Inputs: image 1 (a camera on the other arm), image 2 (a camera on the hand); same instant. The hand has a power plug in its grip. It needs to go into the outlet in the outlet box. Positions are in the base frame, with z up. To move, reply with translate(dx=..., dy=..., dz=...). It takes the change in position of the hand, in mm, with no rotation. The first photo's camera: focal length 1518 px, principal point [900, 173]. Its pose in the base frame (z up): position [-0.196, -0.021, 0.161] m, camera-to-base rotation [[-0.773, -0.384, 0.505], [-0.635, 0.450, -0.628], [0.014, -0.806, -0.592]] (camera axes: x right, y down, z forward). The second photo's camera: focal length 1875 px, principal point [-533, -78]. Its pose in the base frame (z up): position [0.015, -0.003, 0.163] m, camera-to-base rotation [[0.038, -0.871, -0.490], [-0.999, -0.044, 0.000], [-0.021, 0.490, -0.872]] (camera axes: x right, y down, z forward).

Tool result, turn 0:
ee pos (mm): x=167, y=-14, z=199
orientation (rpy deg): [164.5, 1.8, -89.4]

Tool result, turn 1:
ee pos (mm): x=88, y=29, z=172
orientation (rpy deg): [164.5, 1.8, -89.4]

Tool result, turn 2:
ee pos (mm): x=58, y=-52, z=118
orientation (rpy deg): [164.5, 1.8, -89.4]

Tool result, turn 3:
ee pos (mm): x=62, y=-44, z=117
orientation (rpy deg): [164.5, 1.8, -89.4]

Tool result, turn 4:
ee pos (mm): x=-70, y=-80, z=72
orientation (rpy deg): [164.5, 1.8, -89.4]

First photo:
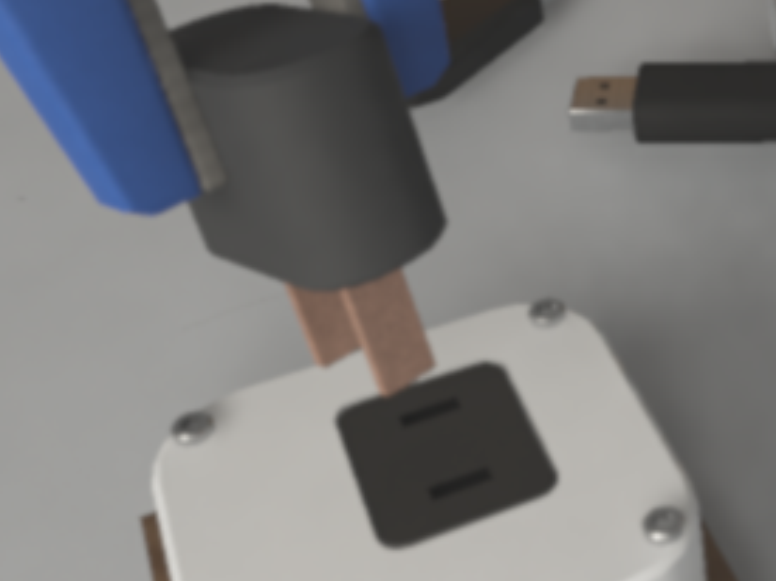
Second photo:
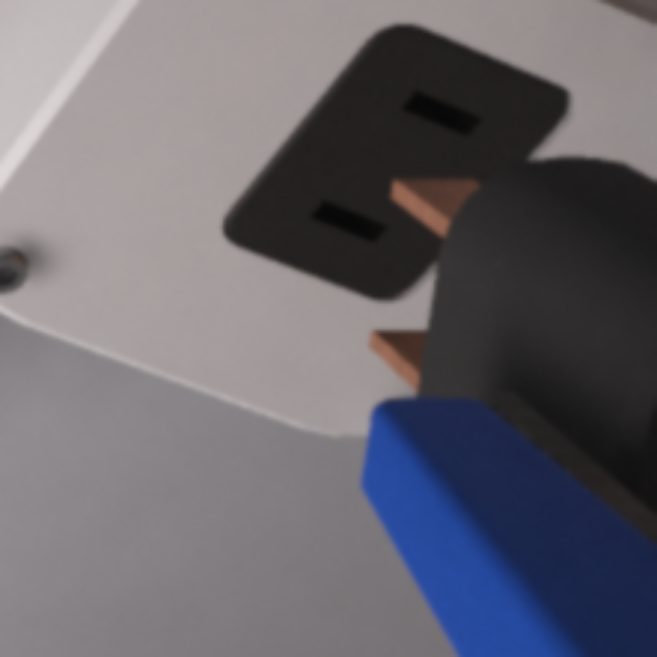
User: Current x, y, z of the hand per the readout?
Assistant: x=-70, y=-80, z=72
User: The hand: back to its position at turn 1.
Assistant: translate(dx=158, dy=109, dz=100)
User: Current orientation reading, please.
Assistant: [164.5, 1.8, -89.4]
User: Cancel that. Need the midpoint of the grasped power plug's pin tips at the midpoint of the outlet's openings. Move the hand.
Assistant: translate(dx=-2, dy=-5, dz=-15)
